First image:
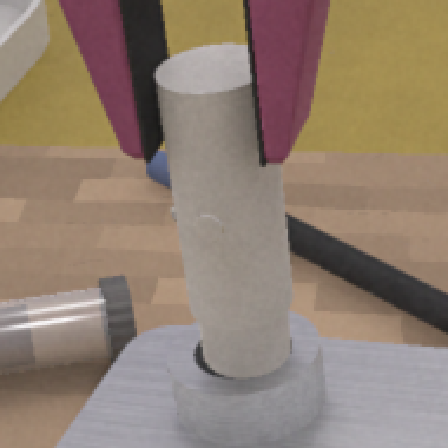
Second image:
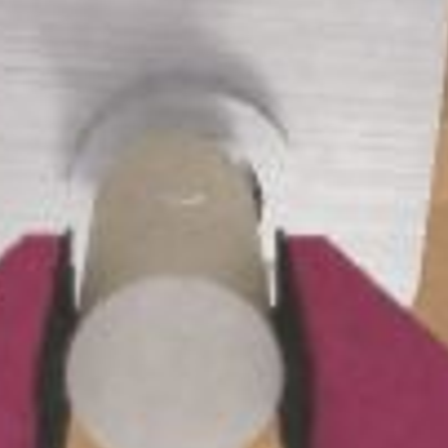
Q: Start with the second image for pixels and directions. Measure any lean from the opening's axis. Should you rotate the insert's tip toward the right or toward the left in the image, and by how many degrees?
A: Toward the left, 2°
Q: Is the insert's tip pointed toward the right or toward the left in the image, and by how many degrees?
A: Toward the right, 2°
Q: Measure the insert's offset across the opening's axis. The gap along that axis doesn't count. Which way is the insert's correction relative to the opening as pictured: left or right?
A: Right
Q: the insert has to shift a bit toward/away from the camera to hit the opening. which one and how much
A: away, 1.9 mm
